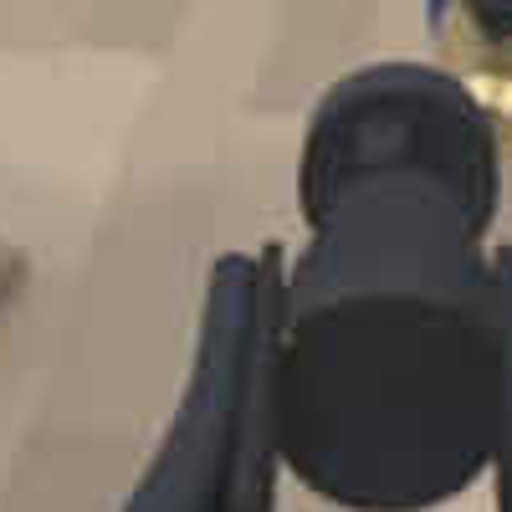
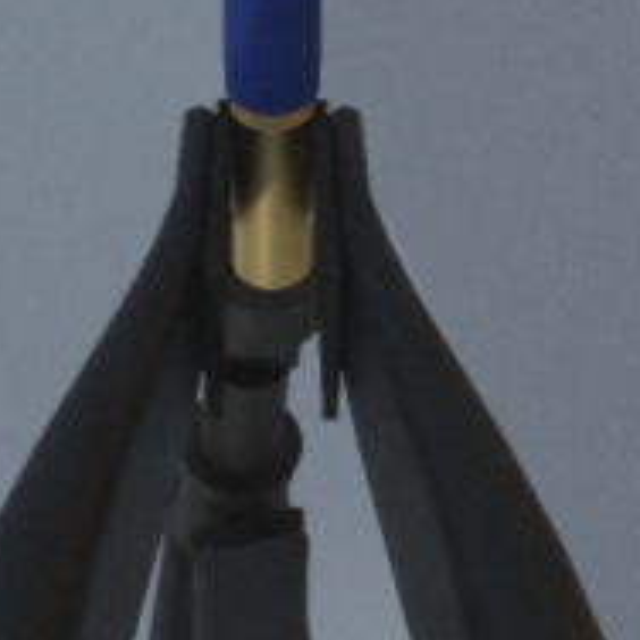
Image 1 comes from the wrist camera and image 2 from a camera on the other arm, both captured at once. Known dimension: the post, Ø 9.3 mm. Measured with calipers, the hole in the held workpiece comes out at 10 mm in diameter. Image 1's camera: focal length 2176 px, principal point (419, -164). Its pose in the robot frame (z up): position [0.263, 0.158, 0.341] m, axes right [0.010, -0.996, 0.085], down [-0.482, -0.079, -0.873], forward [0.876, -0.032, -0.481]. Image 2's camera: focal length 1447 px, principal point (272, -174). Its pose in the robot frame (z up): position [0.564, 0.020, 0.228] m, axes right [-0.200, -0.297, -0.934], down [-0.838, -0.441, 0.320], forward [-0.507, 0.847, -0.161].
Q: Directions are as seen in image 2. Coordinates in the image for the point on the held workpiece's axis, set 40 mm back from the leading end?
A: (237, 470)
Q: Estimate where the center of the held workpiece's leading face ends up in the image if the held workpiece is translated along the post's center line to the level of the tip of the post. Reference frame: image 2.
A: (258, 223)
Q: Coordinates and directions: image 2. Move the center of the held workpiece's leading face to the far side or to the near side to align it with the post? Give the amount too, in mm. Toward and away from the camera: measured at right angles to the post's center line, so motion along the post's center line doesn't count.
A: Near side, 8.1 mm
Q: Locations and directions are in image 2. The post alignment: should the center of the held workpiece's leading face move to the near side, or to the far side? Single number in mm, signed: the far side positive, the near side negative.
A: -8.1
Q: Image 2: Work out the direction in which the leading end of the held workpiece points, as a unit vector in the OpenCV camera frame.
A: [0.08, -0.88, -0.46]
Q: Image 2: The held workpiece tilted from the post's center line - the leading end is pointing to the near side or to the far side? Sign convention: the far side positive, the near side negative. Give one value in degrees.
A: 0
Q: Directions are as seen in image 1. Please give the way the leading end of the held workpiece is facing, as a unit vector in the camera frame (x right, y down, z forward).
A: [0.01, -0.22, 0.98]
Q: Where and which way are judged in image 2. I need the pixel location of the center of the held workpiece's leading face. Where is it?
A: (258, 254)
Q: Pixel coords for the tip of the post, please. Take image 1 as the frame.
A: (487, 129)
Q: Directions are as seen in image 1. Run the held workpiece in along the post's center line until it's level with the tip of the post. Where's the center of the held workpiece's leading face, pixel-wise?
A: (400, 131)
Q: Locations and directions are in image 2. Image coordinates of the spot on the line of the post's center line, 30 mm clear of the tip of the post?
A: (272, 445)
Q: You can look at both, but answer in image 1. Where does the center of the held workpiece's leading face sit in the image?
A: (400, 153)
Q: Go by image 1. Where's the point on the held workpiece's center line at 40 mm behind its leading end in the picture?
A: (390, 343)
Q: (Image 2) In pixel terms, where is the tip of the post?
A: (272, 272)
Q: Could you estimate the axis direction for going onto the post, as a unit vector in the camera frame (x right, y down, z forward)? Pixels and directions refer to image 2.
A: [0.00, -0.89, -0.46]
